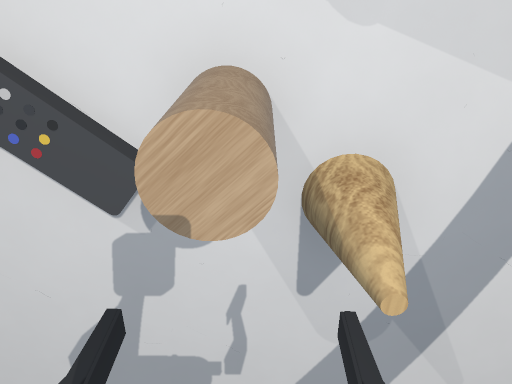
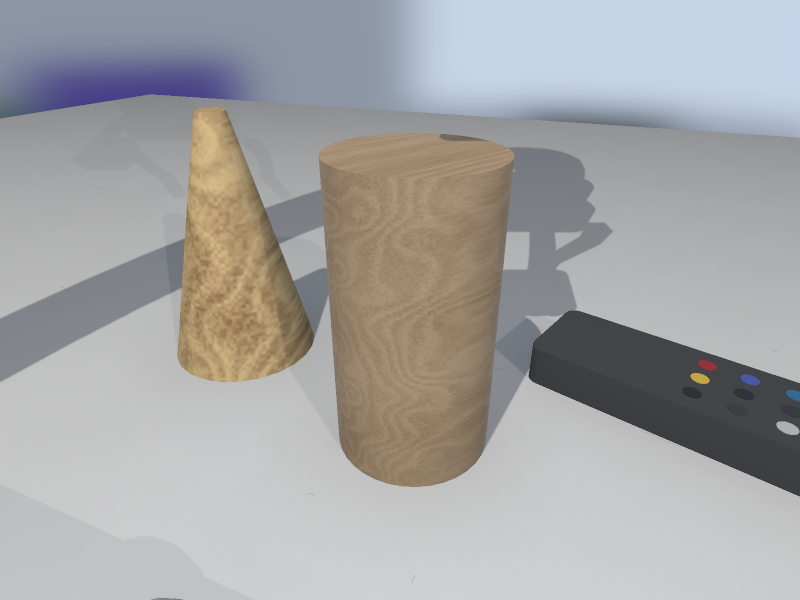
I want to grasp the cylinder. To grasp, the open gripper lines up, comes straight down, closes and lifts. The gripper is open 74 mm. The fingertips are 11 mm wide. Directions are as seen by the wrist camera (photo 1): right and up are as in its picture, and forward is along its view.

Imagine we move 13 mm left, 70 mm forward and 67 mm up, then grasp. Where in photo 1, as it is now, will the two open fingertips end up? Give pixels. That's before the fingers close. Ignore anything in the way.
[143, 148] and [285, 149]

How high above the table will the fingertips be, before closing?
68 mm

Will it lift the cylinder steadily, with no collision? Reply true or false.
true
